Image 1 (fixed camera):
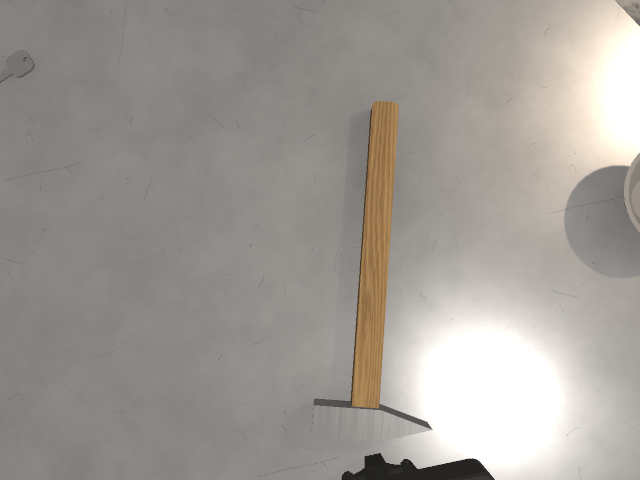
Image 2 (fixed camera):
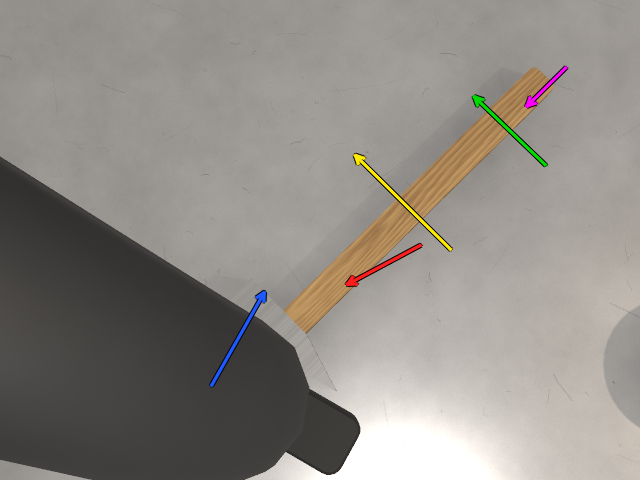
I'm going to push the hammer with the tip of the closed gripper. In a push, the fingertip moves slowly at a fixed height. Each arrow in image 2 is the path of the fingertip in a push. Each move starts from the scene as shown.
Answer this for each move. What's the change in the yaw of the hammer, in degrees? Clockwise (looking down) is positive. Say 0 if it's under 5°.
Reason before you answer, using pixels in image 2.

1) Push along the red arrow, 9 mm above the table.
Center of mass: [300, 311]
Path: [420, 245] to [347, 284]
Looking along the push, its line passes 1 mm right of the center of mass.
The fingertip meets that side 74° from head-on, so it slides along it, and the force ends up right of the center of mass.
That turns it counterclockwise.
Answer: -12

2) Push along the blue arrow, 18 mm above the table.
Center of mass: [300, 311]
Path: [211, 385] to [264, 292]
Looking along the push, its line passes 26 mm left of the center of mass.
Pushing on the left turns it clockwise.
Answer: 20
